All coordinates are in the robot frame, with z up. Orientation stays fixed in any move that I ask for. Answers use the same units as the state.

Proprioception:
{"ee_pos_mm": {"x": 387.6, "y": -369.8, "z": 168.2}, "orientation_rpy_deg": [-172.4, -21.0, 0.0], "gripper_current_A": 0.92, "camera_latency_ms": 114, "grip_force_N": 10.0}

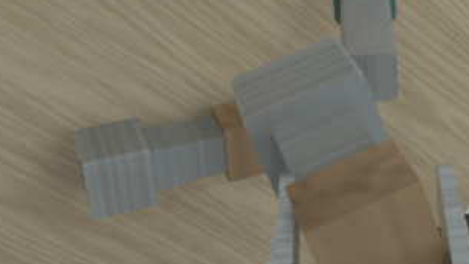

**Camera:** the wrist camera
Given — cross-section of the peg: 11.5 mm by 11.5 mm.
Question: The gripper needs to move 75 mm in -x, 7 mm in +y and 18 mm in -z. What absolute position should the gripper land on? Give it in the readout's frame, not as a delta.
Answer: {"x": 312.6, "y": -362.8, "z": 150.2}

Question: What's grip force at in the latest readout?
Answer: 10.0 N
